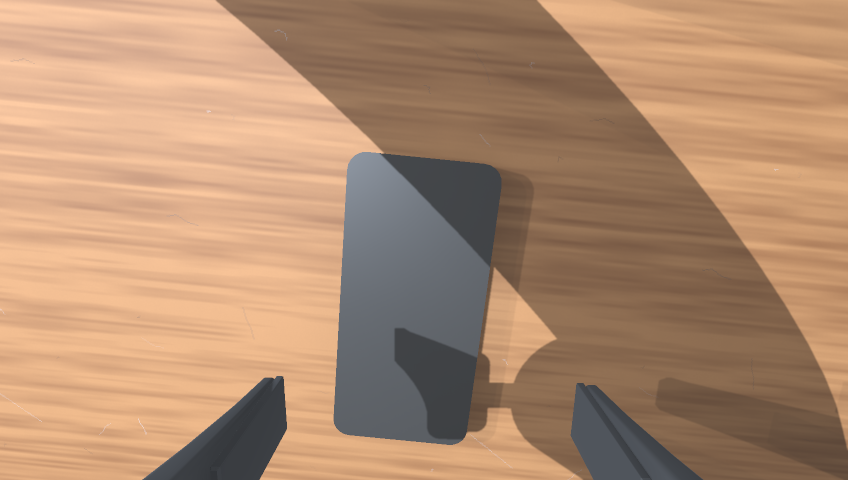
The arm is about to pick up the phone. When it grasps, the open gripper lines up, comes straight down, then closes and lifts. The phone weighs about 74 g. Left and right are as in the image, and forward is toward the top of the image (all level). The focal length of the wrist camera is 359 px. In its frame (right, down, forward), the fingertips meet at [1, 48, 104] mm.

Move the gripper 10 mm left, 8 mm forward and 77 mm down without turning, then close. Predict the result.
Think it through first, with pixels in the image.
Open fingertips: [326, 288] and [493, 292]
Their height above the table: 6 mm
Way in: clear.
The fingers overlap it by 3 mm from their tips.
Width at the pads: 71 mm
Once gripped, the pads press on it about 5° from head-on.
Weight: about 74 g
Center of mass: [411, 307], 10 mm horizontally from the middle of where it's gripped
The pads can hold that.
Answer: It's held firmly, and lifts cleanly.
